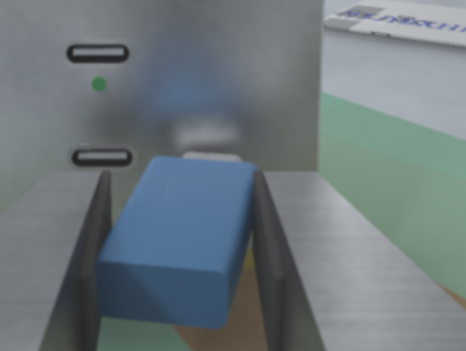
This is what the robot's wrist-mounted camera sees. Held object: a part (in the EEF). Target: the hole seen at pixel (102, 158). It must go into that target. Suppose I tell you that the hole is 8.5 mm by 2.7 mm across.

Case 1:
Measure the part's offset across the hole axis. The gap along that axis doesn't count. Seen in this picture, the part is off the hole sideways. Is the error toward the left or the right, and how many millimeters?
Toward the right, 15.2 mm

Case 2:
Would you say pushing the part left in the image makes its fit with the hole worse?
No

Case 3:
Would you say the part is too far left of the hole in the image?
No

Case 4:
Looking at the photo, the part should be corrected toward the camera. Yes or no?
No

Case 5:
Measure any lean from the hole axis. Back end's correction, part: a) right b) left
a

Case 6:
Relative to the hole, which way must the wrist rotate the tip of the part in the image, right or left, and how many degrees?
Left, 10 degrees
